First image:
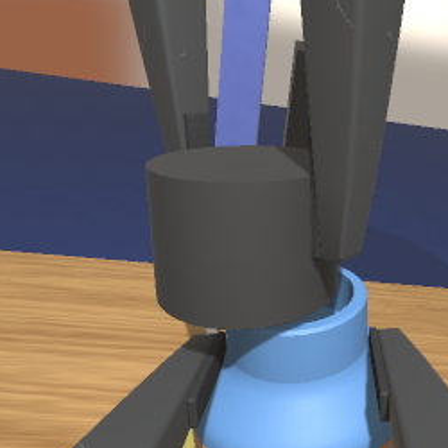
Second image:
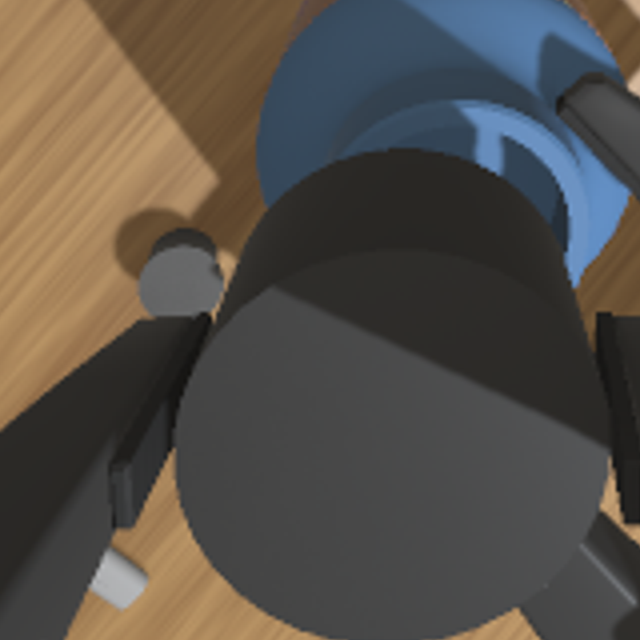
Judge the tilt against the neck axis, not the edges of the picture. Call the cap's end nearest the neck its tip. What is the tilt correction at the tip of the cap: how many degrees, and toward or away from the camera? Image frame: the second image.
4° toward the camera
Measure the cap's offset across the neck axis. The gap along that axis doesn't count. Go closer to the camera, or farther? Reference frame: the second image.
Closer.
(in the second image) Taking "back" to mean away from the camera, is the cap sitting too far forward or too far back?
too far back
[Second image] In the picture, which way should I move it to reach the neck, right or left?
right
